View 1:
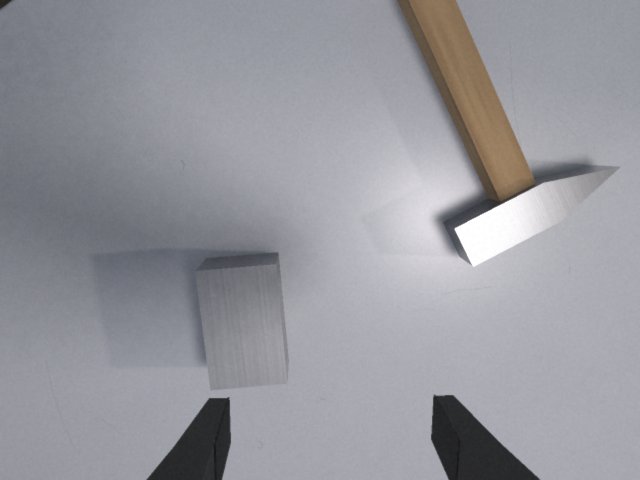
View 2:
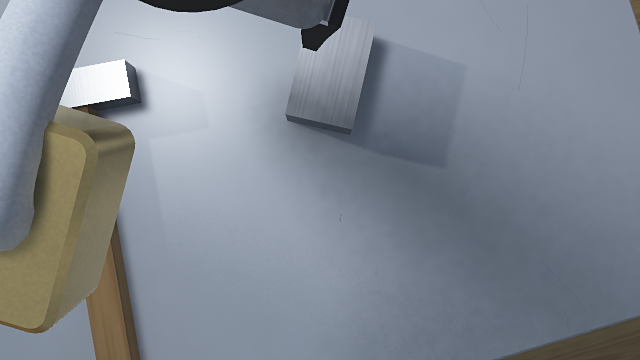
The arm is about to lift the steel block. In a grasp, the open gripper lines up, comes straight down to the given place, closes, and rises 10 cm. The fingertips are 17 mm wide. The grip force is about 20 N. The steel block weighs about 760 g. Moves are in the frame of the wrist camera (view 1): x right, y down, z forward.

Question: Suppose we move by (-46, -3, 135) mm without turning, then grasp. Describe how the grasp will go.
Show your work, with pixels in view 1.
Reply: Open fingertips: (195, 333) and (306, 332)
Their height above the table: 9 mm
Way in: clear.
The fingers overlap it by 22 mm from their tips.
Width at the pads: 45 mm
Once gripped, the pads press on it about 5° from head-on.
Weight: about 760 g
Center of mass: (245, 319), 11 mm horizontally from the middle of where it's gripped
The pads can hold that.
Answer: It's held firmly, and lifts cleanly.
